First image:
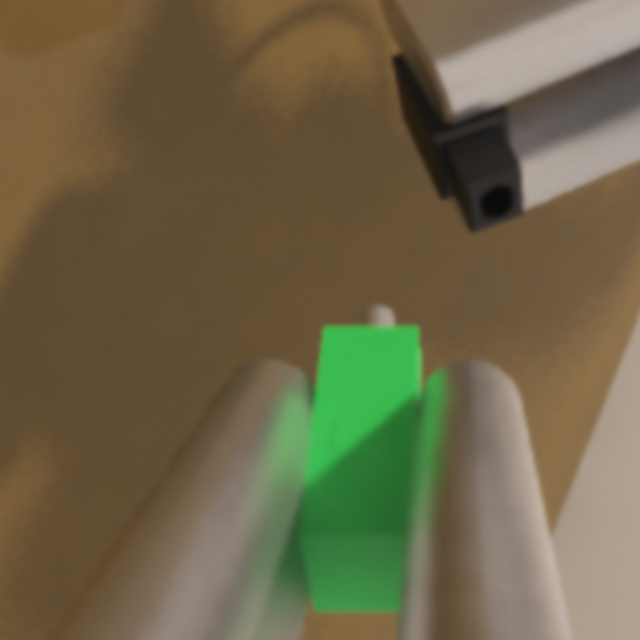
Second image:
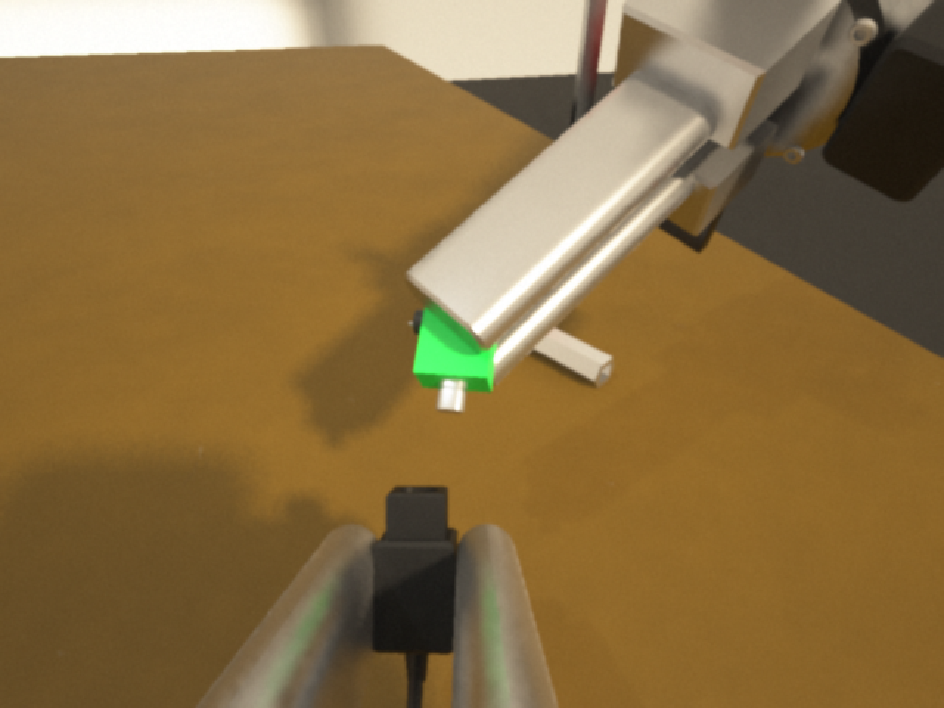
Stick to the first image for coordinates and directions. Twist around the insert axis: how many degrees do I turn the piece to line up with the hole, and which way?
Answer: 7°, counterclockwise
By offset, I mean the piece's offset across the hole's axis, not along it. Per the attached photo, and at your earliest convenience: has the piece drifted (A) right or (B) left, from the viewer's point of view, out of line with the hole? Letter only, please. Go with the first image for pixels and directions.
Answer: B
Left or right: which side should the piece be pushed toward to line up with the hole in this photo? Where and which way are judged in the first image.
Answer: right
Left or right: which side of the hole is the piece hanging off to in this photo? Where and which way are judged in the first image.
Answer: left
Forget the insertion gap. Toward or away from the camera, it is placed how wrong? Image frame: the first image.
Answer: Too much toward the camera
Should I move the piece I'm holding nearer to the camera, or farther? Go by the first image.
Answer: I should move it farther.
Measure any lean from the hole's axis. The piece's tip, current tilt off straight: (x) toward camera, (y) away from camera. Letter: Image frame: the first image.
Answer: y
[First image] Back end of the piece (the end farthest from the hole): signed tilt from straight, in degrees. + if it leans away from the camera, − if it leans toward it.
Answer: -9°
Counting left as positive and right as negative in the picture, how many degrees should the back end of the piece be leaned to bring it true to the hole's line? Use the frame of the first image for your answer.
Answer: -19°
